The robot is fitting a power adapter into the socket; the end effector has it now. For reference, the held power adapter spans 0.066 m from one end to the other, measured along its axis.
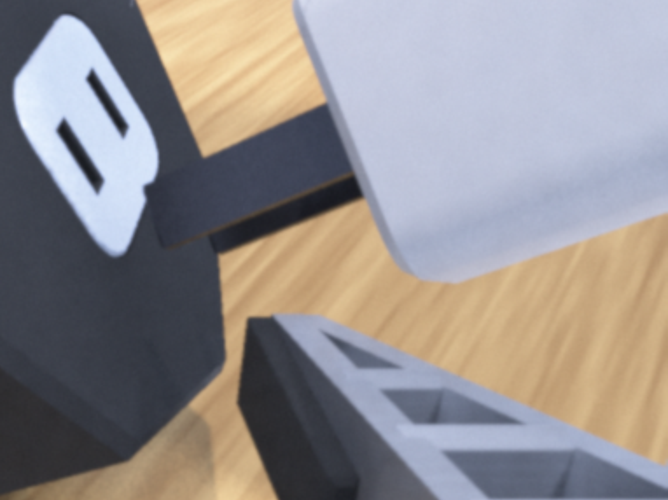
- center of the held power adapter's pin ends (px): (181, 223)
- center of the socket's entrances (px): (94, 128)
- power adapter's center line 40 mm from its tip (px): (633, 31)
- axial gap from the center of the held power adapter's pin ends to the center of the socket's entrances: 8 mm
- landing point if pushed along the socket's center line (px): (115, 249)
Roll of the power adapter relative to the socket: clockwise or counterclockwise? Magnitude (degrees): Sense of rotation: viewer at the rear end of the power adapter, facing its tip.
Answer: clockwise, 37°
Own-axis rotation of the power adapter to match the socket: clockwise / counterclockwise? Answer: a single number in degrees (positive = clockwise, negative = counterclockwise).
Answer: -37
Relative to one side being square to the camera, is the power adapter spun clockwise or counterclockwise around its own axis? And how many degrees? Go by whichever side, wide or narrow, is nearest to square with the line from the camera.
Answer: clockwise, 13°
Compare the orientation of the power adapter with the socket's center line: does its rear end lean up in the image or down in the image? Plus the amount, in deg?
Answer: up, 1°
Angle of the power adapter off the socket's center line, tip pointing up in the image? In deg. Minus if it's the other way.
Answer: -1
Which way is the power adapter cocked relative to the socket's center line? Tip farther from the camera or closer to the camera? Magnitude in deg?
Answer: closer, 1°
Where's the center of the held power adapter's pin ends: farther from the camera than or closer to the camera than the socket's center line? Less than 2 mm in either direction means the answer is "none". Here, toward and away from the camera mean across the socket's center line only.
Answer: closer
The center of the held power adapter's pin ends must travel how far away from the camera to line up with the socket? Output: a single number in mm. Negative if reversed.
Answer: +7
